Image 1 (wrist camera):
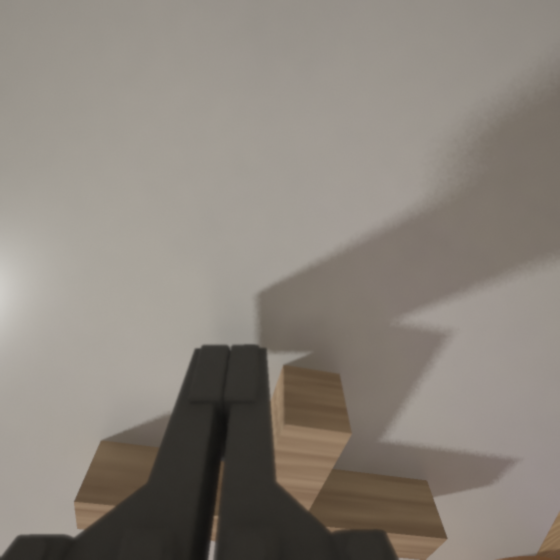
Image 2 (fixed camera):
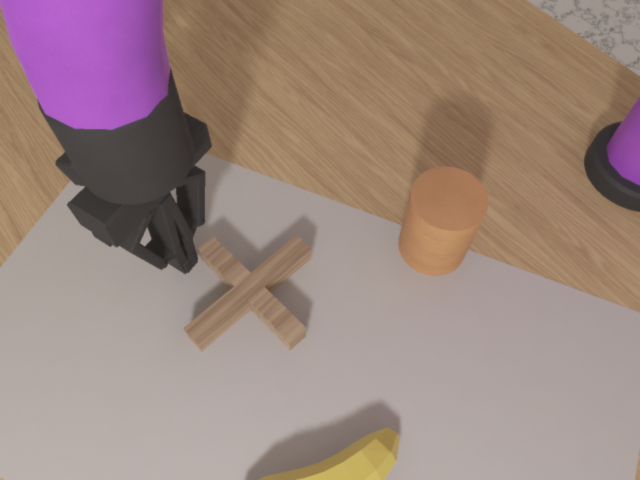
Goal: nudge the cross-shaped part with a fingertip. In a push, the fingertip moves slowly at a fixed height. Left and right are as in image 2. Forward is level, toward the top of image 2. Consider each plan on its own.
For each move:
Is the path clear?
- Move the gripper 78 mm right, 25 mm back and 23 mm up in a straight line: No.
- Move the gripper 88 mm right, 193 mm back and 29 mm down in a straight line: No.
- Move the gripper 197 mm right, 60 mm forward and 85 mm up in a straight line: No.
